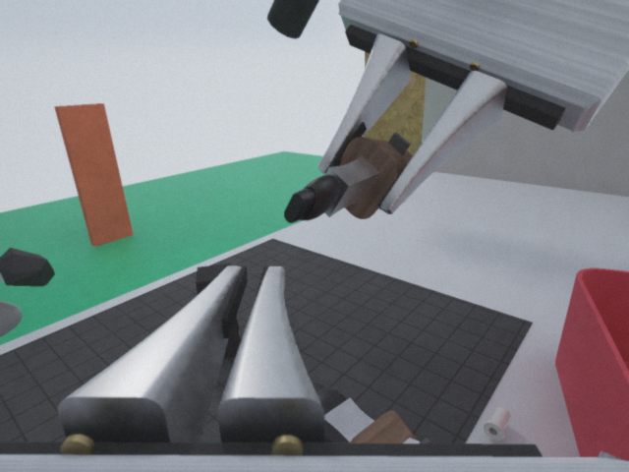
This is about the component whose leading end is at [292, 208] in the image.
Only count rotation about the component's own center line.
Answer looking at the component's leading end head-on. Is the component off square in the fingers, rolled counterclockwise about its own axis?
No
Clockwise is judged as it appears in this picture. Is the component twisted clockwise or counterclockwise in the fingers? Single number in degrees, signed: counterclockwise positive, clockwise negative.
-14
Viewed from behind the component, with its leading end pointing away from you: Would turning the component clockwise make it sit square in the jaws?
Yes
